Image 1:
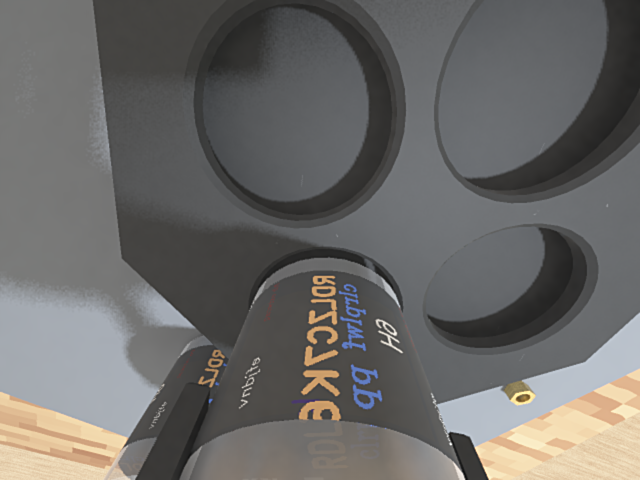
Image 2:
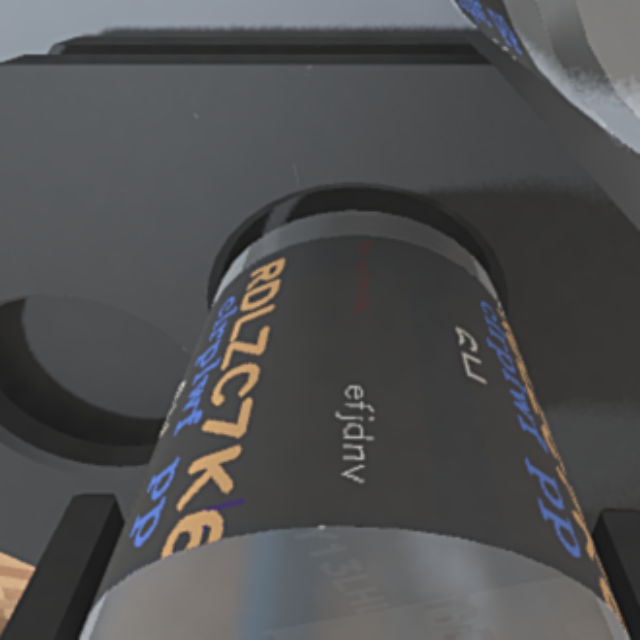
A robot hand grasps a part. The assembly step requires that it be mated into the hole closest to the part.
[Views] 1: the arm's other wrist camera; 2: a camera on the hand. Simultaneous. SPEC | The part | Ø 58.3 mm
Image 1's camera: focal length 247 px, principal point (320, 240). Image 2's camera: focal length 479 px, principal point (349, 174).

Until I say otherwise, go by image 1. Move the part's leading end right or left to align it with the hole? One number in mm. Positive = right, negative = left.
-0.2
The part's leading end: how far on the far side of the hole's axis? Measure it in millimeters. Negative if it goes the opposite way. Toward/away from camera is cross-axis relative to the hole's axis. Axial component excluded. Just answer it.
-0.7
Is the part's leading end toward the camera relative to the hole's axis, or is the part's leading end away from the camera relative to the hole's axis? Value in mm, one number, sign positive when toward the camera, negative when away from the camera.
+0.7
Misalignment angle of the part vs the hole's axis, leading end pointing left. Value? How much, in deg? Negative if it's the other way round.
-0.4
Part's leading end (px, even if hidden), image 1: (325, 317)
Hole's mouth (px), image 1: (325, 314)
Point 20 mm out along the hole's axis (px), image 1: (324, 355)
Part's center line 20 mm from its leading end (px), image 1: (324, 361)
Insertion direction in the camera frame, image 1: [0.03, -0.44, 0.90]
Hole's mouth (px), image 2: (356, 315)
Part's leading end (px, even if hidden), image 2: (356, 326)
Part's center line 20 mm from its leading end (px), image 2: (355, 410)
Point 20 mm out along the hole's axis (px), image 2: (354, 395)
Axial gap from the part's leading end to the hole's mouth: 2.6 mm
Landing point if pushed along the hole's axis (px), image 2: (356, 317)
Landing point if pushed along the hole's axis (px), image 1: (325, 313)
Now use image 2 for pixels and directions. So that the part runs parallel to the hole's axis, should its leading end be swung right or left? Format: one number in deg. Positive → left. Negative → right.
-0.4
